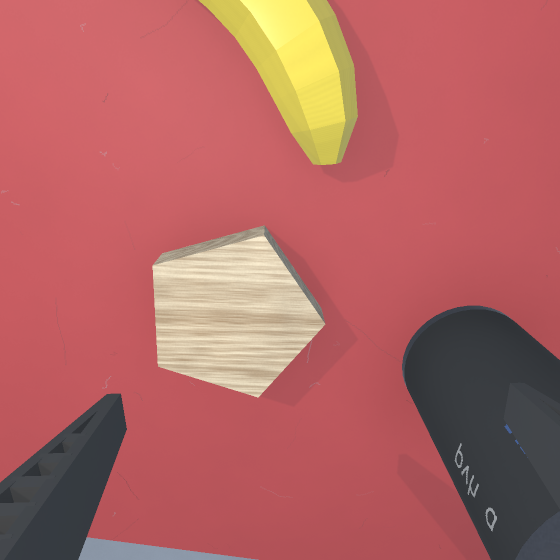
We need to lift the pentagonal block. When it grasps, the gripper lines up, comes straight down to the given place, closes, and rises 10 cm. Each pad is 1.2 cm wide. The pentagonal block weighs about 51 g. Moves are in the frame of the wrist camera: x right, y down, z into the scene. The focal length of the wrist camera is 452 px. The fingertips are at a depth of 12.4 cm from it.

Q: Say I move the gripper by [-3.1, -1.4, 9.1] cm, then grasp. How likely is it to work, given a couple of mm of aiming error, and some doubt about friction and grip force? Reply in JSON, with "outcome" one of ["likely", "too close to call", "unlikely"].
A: {"outcome": "likely"}

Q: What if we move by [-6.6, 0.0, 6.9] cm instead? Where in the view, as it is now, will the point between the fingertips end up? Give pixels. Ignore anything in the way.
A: [149, 361]

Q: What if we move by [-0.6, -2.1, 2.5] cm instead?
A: [290, 320]

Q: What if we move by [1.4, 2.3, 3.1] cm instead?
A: [349, 449]

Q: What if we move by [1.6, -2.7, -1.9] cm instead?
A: [389, 314]
